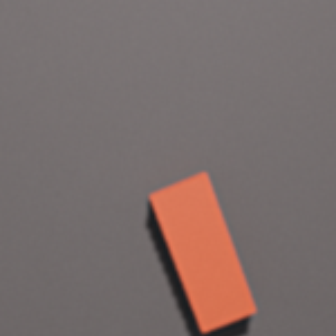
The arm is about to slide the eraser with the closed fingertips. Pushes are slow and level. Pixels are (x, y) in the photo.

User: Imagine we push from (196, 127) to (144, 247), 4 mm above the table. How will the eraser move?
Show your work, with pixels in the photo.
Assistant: In the photo, it goes mostly down.
The center of mass is at (203, 253).
The push's line passes left of the center of mass.
Pushing down, left of the center of mass, turns it counterclockwise.
Answer: It slides, and turns counterclockwise by about 40° (seen from above).
